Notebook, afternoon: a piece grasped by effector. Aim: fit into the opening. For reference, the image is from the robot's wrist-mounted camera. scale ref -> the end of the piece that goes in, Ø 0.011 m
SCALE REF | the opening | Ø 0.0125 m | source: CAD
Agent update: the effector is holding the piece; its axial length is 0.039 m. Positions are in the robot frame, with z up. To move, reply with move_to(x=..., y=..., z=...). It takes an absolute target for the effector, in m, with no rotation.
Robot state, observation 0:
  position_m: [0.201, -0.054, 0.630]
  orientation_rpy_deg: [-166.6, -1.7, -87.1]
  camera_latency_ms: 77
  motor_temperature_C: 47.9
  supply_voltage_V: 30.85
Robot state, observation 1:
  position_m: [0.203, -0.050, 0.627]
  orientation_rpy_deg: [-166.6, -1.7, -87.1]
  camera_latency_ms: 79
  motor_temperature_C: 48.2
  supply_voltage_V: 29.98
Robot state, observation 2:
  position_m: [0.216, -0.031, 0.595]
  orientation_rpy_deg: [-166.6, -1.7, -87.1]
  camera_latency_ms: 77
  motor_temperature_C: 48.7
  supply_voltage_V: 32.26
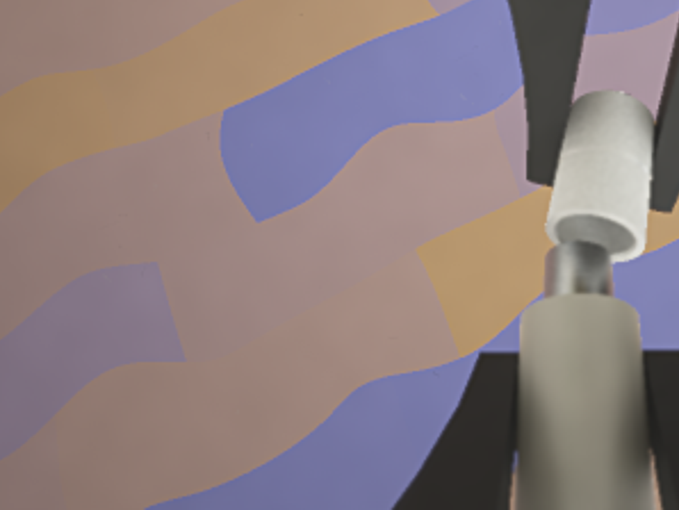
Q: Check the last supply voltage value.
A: 32.26 V
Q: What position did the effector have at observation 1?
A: [0.203, -0.050, 0.627]
